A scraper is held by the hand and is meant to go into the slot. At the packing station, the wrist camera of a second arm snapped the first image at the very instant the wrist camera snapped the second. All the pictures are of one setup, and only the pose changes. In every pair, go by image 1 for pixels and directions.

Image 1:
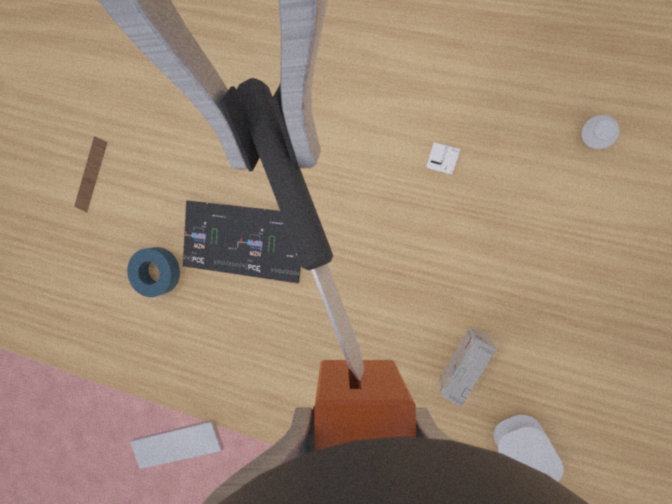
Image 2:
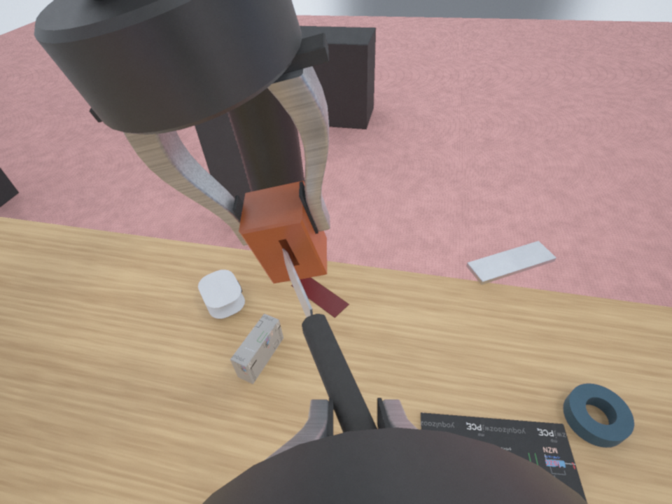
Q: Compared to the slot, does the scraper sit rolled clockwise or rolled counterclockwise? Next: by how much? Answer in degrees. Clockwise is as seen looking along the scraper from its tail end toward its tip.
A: 13° clockwise

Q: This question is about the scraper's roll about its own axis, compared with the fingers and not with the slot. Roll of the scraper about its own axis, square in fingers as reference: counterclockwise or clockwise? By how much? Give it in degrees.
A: 3° counterclockwise

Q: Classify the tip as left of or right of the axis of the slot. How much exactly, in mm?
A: 2.8 mm right
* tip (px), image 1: (361, 375)
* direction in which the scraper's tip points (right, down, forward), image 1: [0.36, 0.93, -0.01]
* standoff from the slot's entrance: 1.3 mm

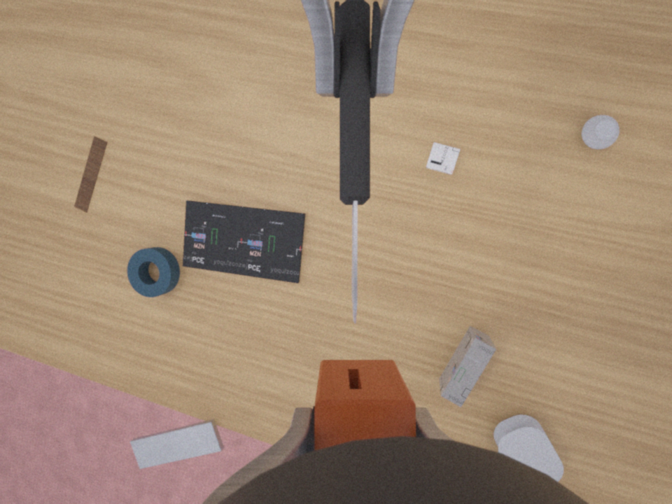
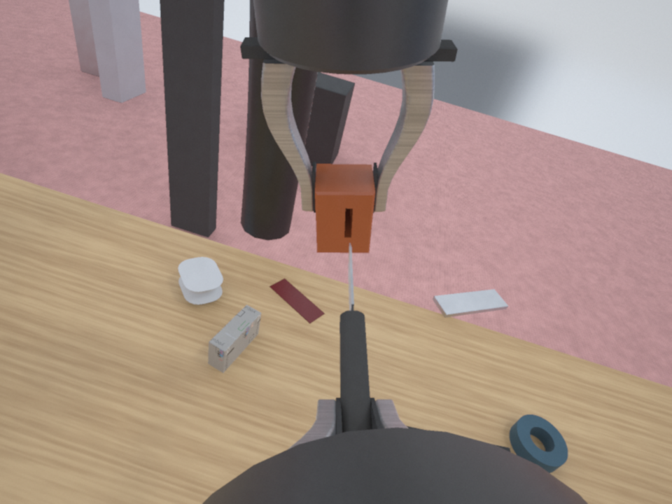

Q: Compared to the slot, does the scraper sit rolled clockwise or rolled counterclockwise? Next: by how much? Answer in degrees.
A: 0°

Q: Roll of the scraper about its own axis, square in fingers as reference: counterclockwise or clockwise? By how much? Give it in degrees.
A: 0°

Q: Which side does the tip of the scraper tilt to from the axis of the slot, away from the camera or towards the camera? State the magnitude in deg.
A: 0°

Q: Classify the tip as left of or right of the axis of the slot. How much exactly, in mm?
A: 0.0 mm
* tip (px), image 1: (354, 320)
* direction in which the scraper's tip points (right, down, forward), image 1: [0.00, 1.00, 0.01]
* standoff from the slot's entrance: 22.4 mm

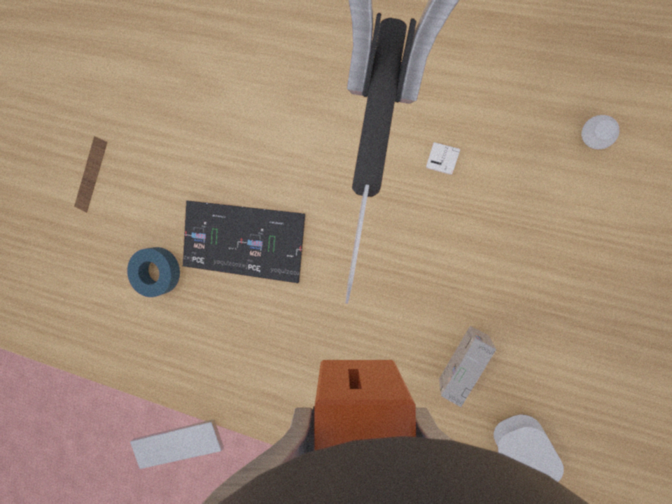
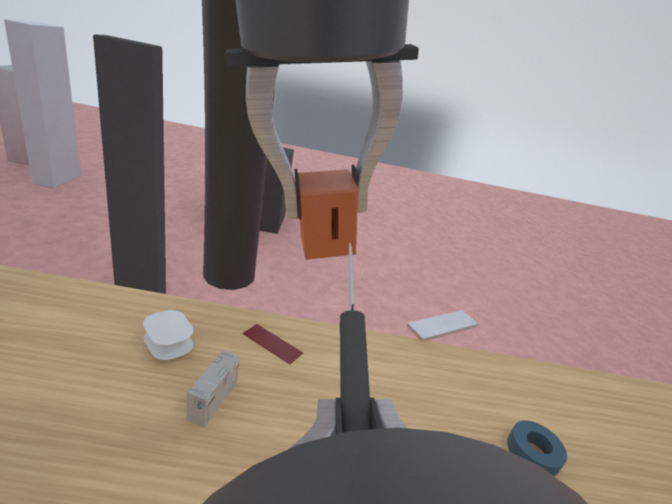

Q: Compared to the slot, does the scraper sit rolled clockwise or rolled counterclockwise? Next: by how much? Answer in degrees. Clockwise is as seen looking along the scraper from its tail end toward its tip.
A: 0°

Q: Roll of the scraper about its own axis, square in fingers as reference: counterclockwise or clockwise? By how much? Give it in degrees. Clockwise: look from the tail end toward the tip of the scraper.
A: 0°

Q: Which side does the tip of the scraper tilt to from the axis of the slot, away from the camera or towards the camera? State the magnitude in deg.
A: 10° towards

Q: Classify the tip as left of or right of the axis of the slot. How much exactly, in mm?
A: 3.0 mm left
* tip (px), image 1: (346, 303)
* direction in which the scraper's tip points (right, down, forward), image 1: [-0.17, 0.97, -0.16]
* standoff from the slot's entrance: 28.9 mm

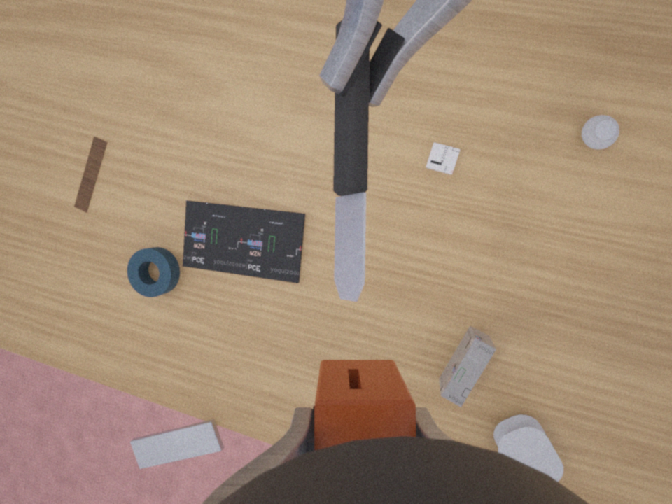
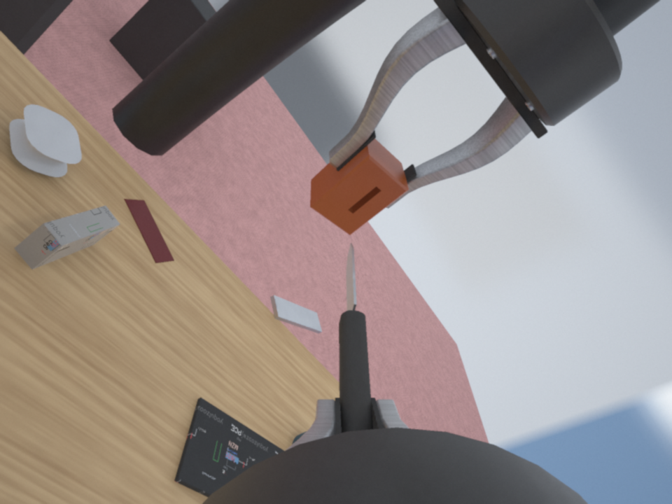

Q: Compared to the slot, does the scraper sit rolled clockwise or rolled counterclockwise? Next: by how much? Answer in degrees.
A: 36° counterclockwise

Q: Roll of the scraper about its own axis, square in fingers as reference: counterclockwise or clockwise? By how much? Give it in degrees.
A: 7° clockwise

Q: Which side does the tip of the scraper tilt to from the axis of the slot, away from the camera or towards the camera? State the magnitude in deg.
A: 1° towards

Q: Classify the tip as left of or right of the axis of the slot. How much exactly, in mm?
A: 2.4 mm left
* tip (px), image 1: (348, 300)
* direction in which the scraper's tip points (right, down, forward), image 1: [-0.02, 1.00, -0.01]
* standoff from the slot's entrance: 27.9 mm

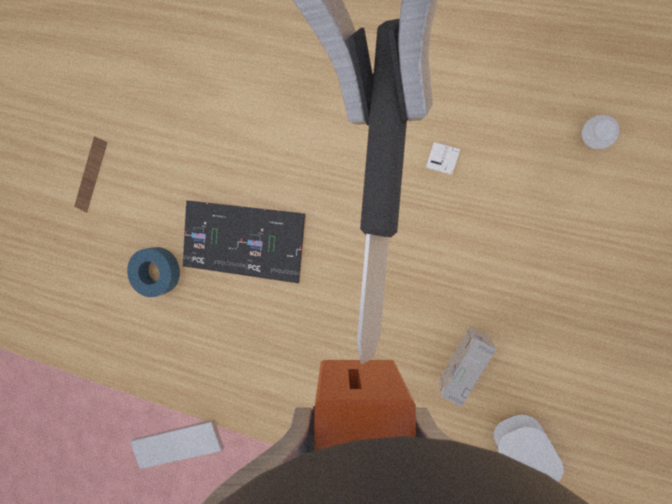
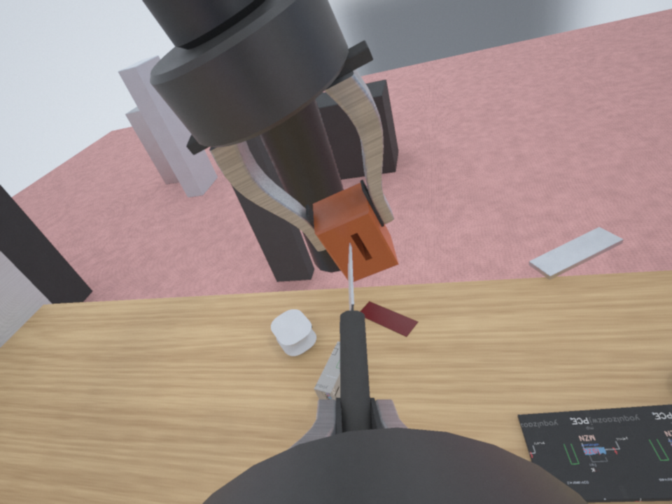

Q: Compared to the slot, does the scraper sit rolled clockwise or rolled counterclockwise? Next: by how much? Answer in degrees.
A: 27° clockwise

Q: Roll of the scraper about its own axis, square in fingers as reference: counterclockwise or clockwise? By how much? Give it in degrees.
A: 0°

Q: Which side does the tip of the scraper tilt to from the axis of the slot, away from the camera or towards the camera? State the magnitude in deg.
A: 1° towards

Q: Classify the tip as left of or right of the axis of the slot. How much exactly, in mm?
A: 4.9 mm right
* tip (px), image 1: (367, 360)
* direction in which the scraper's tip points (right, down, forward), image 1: [-0.09, 1.00, 0.00]
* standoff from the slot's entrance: 9.9 mm
